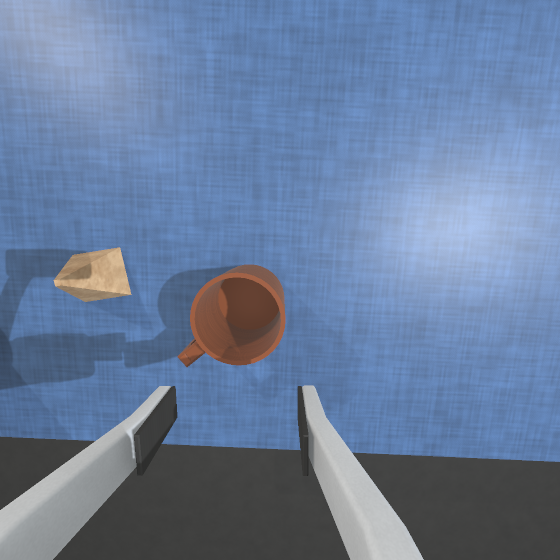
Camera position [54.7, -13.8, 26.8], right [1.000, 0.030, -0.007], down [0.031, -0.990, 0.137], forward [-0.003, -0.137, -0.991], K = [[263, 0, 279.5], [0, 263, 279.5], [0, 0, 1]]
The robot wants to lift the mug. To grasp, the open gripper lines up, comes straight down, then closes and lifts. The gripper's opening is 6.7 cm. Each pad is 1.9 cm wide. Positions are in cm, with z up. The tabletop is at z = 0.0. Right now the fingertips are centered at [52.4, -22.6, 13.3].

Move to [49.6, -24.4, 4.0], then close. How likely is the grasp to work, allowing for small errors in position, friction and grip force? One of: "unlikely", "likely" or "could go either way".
could go either way

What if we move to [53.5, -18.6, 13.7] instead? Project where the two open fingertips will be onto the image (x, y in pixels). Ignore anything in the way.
[192, 335] and [321, 335]

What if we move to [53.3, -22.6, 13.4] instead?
[191, 403] and [313, 402]

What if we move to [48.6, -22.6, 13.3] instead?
[107, 399] and [227, 399]

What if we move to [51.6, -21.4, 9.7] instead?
[185, 354] and [283, 353]

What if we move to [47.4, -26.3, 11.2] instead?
[114, 433] and [216, 433]

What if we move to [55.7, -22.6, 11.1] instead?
[241, 382] and [346, 382]

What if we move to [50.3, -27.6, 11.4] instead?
[157, 453] and [259, 453]

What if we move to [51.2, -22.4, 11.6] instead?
[168, 381] and [275, 381]
